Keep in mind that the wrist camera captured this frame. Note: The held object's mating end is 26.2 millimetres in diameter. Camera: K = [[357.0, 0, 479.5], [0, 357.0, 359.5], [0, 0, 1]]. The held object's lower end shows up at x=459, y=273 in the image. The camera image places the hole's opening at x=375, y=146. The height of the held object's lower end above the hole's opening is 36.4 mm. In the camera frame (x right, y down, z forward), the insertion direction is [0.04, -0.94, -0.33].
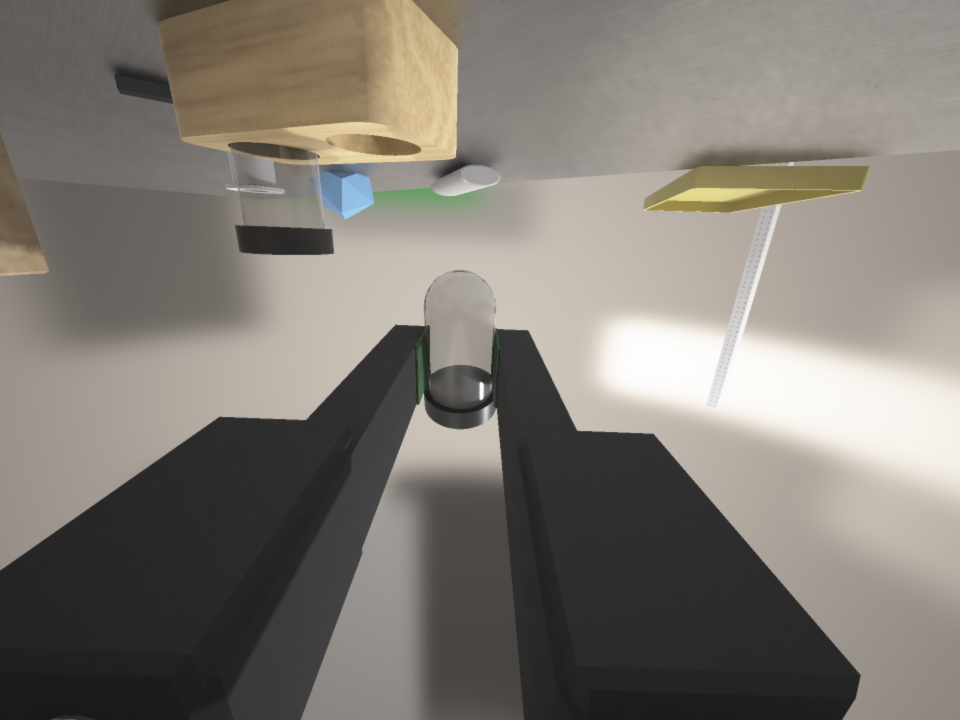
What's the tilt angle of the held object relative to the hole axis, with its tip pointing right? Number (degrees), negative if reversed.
-3
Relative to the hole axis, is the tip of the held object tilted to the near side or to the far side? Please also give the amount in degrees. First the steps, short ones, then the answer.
If it were straight, the held object would be seen about 96° from end-on
It's seen about 113° from end-on
Its rear end leans 113 - 96 = 17° to the far side, so its tip points to the near side
Final answer: Near side, 17°
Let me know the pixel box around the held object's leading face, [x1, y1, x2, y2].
[452, 270, 467, 276]
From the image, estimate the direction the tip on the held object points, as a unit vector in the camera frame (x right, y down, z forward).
[0.03, -0.81, -0.59]
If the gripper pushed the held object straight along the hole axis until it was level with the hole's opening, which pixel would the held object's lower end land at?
x=462, y=150
